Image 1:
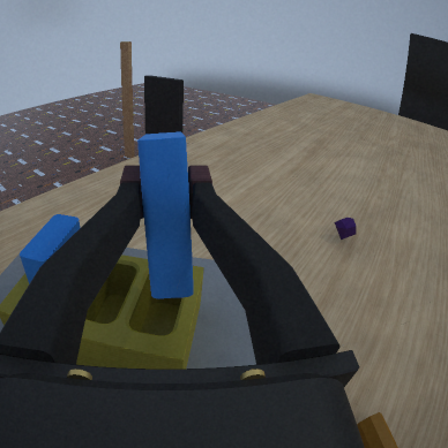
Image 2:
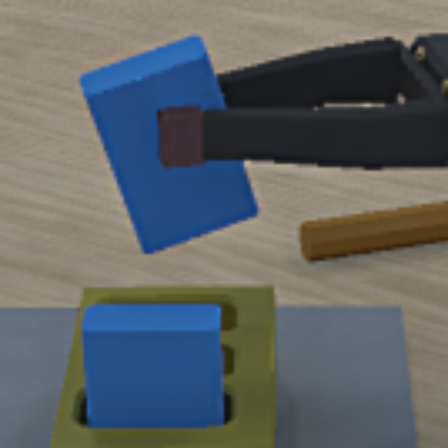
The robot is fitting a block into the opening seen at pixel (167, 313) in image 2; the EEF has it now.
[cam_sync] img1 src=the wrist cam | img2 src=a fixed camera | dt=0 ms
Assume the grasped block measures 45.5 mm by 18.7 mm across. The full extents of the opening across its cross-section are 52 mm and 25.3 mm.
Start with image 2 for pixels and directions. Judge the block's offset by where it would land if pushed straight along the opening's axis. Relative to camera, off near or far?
Far
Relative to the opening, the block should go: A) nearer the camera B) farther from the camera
A
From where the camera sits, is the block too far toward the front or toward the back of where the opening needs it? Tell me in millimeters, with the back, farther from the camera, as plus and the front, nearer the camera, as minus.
+8.9 mm
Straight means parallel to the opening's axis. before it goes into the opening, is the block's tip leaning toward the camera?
no
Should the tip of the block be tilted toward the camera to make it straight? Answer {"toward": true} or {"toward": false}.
{"toward": true}
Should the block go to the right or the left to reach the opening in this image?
The left
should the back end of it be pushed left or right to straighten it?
right
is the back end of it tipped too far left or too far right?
left
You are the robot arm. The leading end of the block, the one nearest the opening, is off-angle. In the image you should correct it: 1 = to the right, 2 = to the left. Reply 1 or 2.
2
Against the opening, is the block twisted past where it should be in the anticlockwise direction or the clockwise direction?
anticlockwise
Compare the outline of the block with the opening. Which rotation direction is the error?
Counterclockwise
